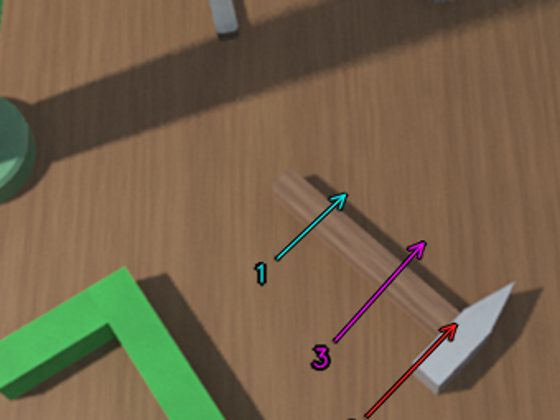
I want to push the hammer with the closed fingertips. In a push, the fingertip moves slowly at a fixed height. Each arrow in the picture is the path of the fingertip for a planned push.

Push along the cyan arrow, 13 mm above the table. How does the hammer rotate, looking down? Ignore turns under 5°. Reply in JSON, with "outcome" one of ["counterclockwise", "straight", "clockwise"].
{"outcome": "clockwise"}
